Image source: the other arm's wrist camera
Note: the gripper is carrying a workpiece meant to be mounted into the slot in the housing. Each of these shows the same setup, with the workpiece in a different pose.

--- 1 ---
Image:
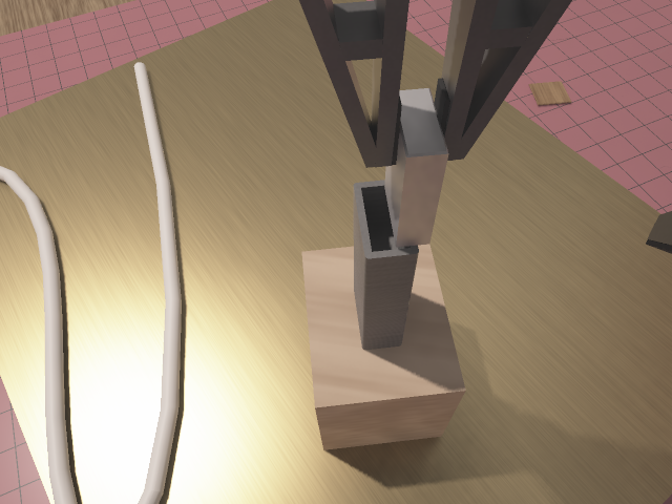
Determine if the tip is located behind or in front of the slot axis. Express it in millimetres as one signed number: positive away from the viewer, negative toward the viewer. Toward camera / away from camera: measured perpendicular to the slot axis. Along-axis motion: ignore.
1

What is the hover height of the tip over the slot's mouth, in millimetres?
0

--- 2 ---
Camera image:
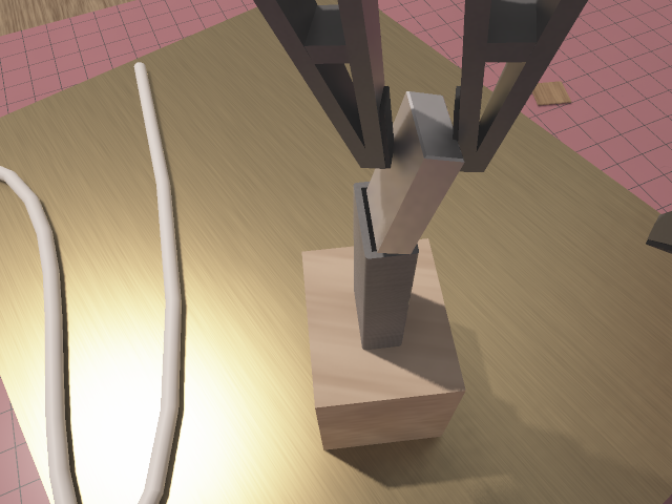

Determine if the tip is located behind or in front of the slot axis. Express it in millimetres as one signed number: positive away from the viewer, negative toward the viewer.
-3

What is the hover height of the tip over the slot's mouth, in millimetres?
2

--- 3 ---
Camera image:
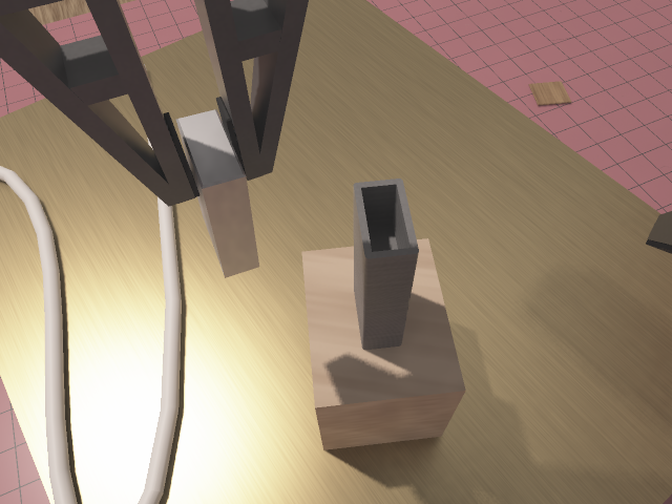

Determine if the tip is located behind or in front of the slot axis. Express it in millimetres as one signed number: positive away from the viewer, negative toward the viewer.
-4

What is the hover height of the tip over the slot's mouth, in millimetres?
3

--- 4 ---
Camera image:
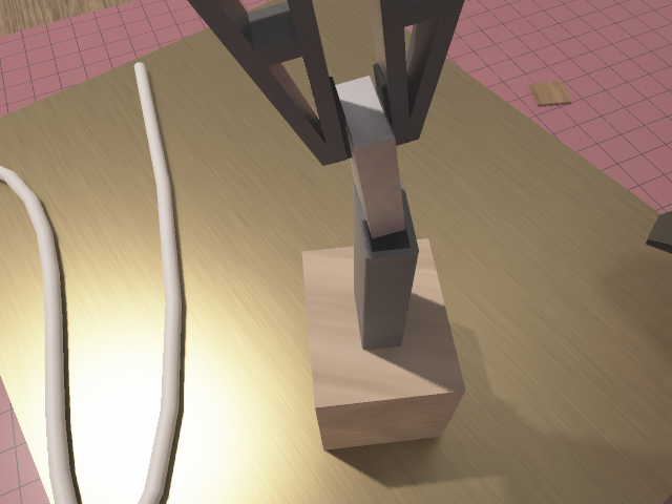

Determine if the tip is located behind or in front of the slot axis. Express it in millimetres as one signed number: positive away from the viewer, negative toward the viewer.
1

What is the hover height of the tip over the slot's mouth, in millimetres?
2

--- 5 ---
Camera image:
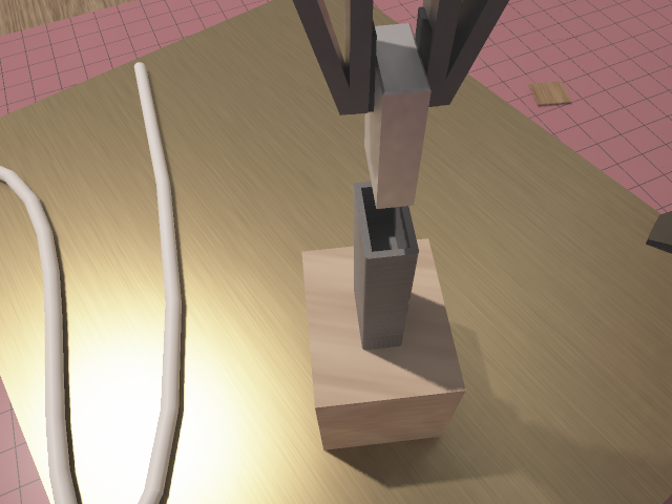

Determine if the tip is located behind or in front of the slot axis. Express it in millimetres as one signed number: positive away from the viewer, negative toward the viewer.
0

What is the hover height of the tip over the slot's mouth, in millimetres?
14

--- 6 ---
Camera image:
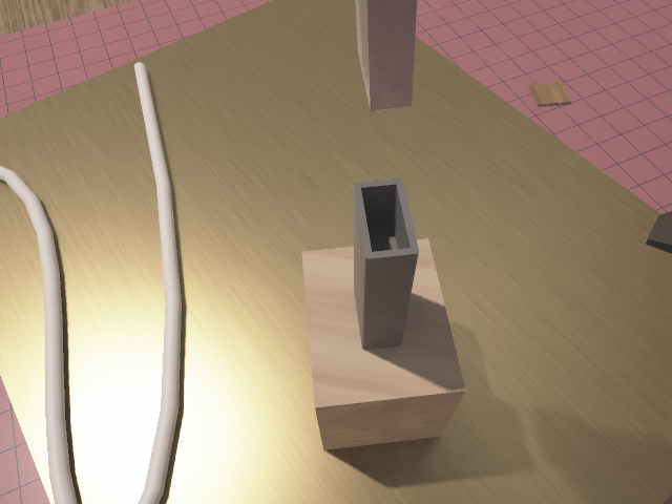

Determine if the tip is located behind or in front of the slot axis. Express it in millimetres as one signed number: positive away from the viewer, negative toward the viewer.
9

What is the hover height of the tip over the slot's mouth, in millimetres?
30

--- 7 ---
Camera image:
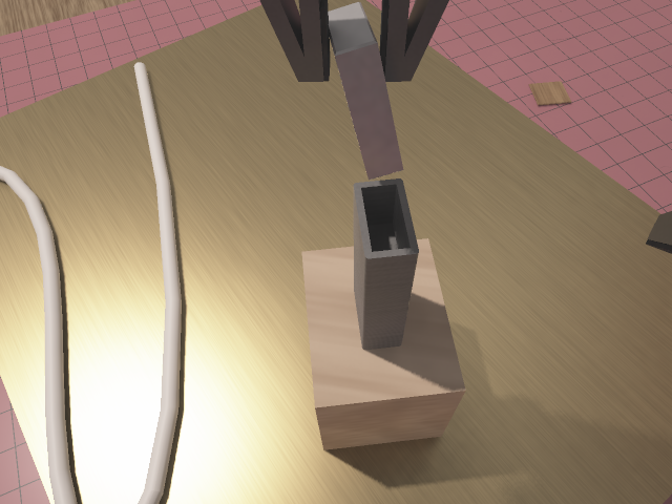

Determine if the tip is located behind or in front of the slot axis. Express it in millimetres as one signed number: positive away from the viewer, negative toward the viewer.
8

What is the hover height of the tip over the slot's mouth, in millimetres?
12

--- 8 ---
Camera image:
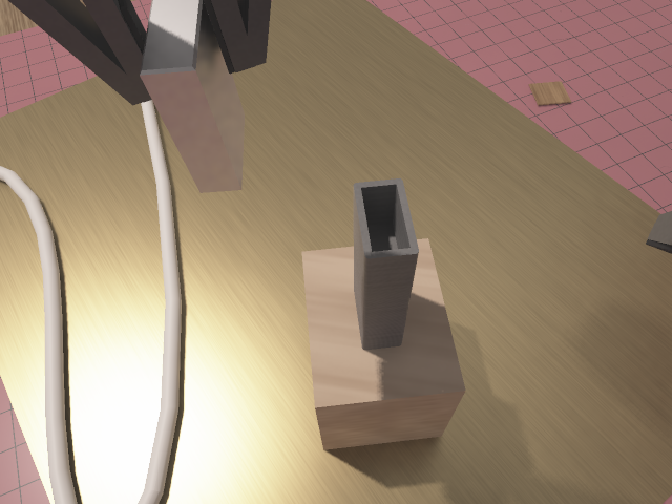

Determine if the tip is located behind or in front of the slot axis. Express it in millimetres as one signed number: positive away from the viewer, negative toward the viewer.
0

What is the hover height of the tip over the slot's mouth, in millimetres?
25
